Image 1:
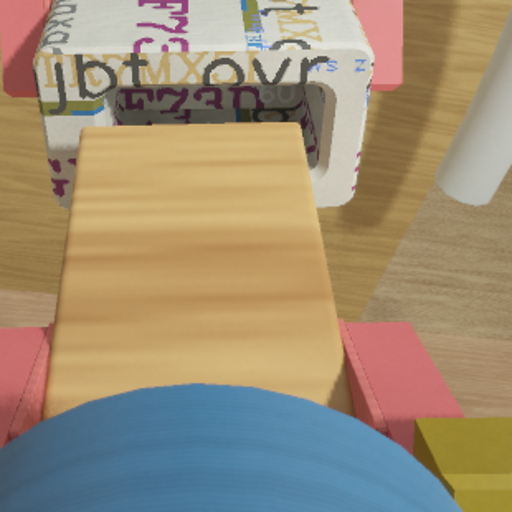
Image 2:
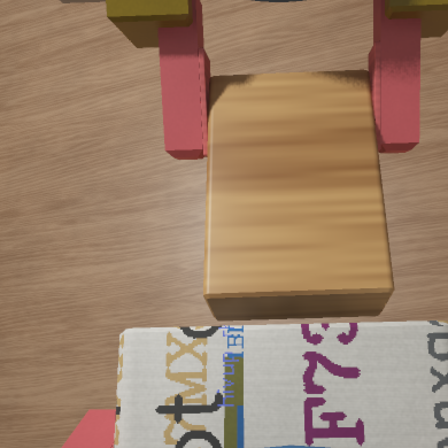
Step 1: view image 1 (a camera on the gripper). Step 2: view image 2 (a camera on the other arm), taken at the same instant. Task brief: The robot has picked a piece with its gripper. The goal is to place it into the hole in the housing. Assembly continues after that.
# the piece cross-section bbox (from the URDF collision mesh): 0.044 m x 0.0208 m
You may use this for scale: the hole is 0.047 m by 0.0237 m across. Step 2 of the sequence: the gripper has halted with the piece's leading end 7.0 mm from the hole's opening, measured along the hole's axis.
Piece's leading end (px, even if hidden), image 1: (190, 157)
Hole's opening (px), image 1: (214, 137)
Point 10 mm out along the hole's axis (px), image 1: (216, 166)
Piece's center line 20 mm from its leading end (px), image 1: (192, 234)
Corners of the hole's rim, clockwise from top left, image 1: (101, 93), (328, 89), (318, 177), (110, 181)
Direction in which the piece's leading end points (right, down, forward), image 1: [-0.01, -0.67, 0.74]
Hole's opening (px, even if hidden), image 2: (277, 336)
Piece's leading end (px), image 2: (298, 307)
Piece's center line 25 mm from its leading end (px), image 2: (294, 217)
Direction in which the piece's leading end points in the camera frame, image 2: [0.02, 0.93, -0.36]
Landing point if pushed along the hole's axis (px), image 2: (299, 336)
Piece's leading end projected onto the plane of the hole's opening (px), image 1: (190, 137)

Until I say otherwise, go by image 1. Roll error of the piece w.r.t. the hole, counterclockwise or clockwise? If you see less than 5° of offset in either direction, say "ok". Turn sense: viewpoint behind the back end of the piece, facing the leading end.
ok

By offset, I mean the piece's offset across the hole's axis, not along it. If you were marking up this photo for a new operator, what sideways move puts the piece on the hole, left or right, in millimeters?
Right, 5.2 mm

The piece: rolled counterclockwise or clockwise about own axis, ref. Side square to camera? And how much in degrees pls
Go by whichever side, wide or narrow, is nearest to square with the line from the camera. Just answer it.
0°

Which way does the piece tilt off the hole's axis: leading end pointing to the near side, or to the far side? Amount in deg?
7° to the near side

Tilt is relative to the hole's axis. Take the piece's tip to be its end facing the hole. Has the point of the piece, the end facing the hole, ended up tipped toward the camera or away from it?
Toward the camera
